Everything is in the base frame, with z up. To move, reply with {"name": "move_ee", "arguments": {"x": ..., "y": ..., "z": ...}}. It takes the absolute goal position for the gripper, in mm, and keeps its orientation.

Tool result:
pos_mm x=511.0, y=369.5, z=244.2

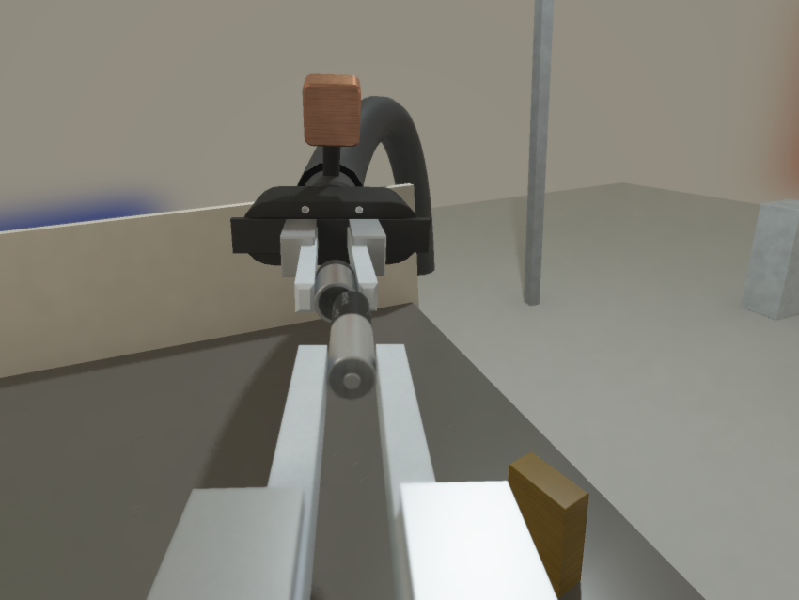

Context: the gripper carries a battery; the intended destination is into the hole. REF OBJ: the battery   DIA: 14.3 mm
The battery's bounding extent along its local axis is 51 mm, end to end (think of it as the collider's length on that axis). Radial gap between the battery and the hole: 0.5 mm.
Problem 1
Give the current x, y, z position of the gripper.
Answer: x=511.0, y=369.5, z=244.2
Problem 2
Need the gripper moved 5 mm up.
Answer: {"name": "move_ee", "arguments": {"x": 511.0, "y": 369.5, "z": 249.2}}
